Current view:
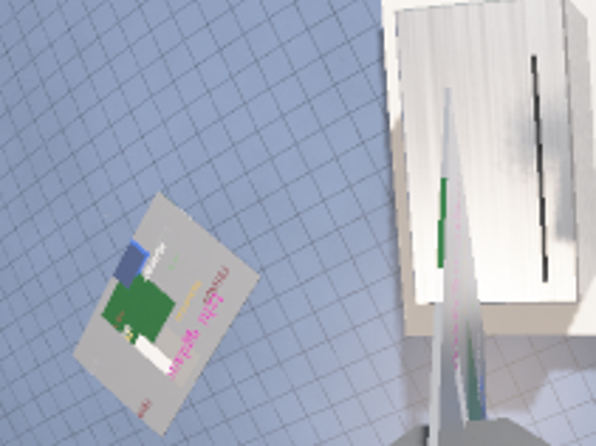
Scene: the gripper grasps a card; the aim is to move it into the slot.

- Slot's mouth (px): [540, 170]
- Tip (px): [466, 222]
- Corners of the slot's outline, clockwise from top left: [530, 59], [536, 59], [548, 279], [542, 279]
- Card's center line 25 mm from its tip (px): [466, 303]
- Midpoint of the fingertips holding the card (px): [465, 437]
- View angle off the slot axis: 10°
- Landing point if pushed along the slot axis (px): [515, 198]
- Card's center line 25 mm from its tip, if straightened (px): [428, 240]
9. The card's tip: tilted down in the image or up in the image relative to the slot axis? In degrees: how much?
25° up
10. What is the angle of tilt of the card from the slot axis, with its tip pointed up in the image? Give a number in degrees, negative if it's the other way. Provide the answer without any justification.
25
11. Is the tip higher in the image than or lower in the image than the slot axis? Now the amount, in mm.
6.9 mm lower
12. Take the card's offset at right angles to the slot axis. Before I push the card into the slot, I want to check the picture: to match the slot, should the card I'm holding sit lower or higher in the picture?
higher
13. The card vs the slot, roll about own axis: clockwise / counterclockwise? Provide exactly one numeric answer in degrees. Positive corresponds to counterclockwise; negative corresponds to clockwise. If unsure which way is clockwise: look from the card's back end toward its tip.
0
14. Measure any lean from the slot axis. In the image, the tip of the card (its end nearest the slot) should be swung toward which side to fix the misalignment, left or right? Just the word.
right
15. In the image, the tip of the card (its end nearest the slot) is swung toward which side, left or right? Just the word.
left
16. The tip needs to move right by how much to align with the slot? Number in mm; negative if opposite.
5.8
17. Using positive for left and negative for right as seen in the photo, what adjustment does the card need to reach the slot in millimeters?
-5.8 mm
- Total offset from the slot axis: 9.0 mm
